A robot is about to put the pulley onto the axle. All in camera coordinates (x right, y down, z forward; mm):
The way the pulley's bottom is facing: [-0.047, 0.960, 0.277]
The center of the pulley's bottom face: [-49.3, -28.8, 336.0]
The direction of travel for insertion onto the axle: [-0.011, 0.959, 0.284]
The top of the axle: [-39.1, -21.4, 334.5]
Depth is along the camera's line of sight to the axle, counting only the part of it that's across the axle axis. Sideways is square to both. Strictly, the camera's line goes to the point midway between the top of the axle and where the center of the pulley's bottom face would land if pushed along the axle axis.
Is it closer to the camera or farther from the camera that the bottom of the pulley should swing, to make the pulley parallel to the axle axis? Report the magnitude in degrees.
0°

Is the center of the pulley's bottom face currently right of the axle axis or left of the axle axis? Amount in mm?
Left, 10 mm

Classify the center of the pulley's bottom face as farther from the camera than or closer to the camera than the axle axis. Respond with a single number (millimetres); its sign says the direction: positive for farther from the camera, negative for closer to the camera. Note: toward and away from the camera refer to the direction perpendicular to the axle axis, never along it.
5

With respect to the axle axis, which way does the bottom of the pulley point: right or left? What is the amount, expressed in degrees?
Left, 2°
